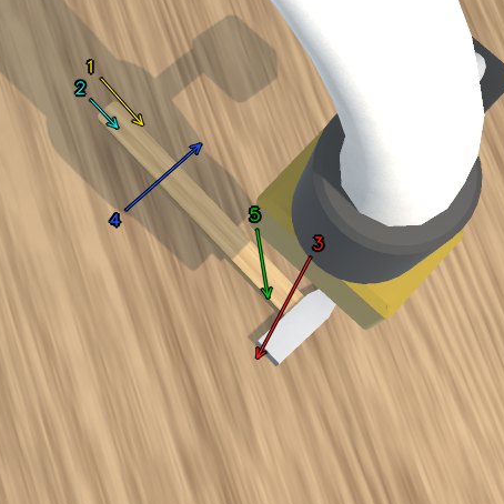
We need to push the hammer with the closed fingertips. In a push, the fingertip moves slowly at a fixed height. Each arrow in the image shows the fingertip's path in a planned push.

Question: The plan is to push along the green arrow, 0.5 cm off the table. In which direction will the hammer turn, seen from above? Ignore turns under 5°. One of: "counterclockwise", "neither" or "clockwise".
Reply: counterclockwise

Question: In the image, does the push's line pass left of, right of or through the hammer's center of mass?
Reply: Left of it

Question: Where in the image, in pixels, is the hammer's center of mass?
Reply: (287, 305)

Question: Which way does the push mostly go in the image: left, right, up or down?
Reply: down

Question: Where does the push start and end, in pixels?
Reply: From (257, 229) to (268, 297)
